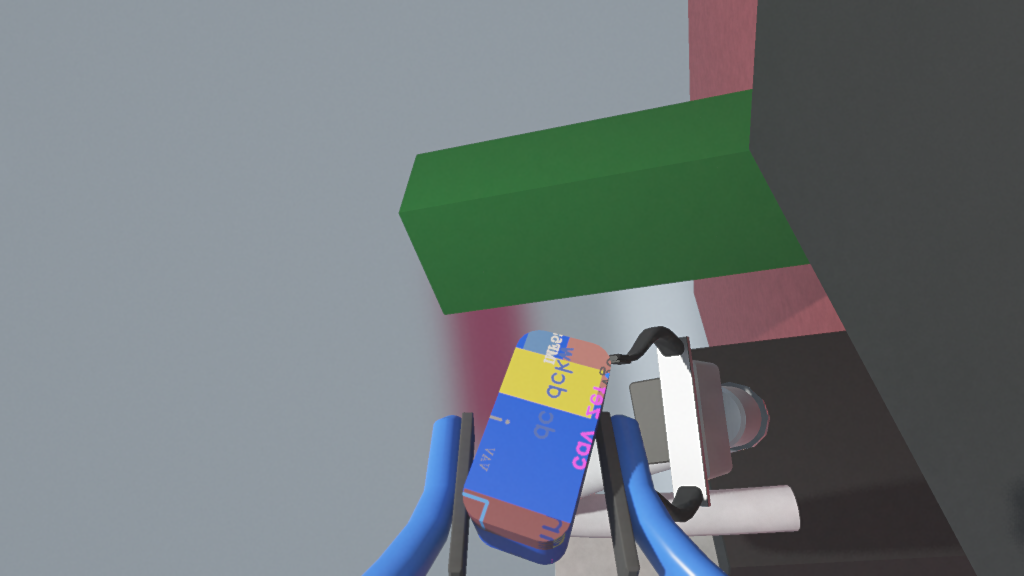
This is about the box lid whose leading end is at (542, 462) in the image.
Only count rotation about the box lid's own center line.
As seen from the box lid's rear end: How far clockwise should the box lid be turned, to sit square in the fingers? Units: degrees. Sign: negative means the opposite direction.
-19
